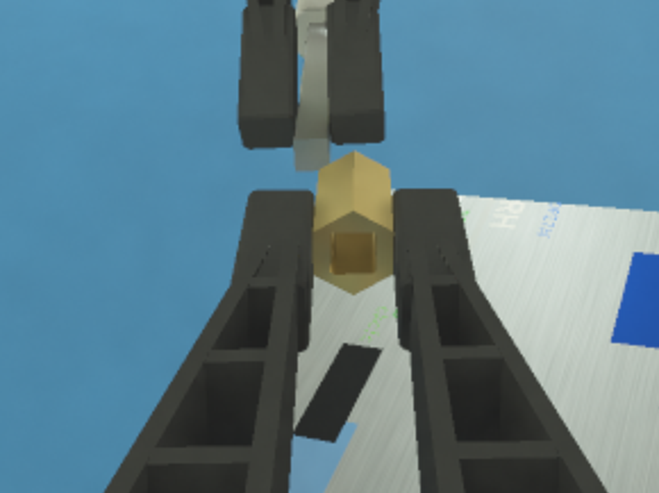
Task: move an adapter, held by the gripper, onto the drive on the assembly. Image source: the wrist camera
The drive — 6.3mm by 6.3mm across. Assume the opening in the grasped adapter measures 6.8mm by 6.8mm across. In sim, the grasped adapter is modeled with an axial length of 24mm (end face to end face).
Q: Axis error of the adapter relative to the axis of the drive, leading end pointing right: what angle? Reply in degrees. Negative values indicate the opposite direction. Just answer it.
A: 1
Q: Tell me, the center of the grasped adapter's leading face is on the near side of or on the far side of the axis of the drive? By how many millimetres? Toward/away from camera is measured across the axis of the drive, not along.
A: 0 mm
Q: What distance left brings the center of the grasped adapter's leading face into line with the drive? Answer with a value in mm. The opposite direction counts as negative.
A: 8
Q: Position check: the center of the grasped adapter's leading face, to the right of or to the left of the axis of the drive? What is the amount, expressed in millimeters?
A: 8 mm right
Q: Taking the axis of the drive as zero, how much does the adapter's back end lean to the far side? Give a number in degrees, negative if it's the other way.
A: -2
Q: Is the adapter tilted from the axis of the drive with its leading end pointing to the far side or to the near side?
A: far side
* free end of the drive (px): (311, 155)
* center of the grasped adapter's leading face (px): (354, 187)
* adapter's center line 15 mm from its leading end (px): (353, 227)
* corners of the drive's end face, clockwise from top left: (292, 139), (327, 138), (329, 170), (295, 171)
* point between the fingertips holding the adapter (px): (353, 220)
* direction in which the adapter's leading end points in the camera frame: [-0.02, -0.24, 0.97]
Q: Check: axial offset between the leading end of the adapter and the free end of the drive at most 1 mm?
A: no
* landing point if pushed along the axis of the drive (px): (354, 154)
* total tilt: 3 degrees
